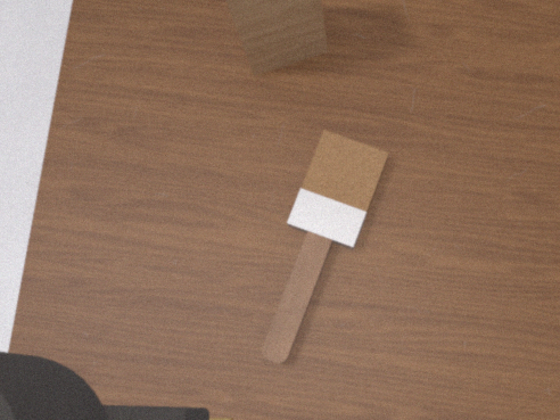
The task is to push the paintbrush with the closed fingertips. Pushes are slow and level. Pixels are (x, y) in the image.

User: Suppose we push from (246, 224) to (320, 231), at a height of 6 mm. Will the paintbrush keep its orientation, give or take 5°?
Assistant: Yes.
